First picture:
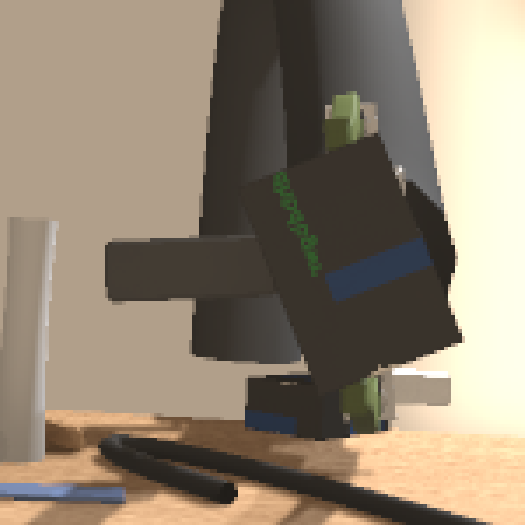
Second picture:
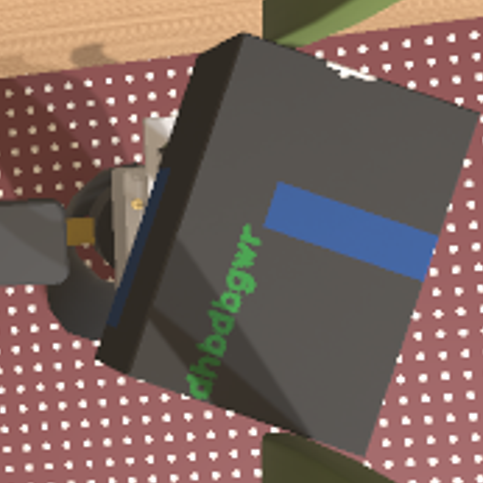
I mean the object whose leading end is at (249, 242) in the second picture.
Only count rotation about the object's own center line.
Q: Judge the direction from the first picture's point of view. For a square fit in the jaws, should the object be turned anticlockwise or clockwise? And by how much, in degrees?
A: Clockwise, 18°
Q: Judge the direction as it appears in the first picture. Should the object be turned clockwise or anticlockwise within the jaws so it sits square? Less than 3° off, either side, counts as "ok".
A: Clockwise
